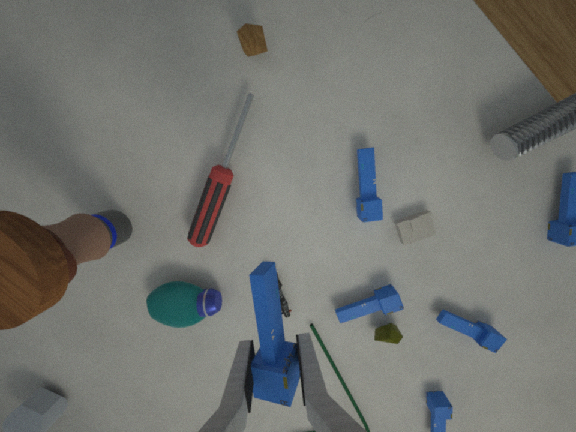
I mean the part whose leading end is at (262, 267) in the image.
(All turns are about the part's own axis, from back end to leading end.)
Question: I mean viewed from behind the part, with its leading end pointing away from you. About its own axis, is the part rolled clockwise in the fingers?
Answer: No
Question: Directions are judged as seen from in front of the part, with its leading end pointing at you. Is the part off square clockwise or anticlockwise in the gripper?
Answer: Clockwise
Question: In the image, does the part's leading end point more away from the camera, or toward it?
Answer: Toward
